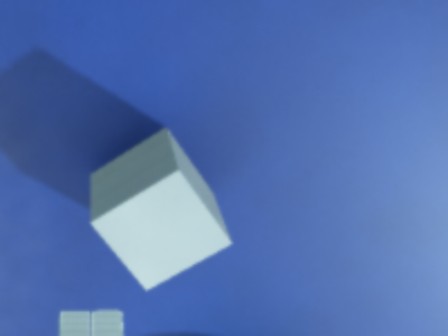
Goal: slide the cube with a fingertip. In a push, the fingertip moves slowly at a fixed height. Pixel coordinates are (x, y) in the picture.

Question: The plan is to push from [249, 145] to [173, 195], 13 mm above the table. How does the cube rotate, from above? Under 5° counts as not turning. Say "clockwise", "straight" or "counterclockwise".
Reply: straight
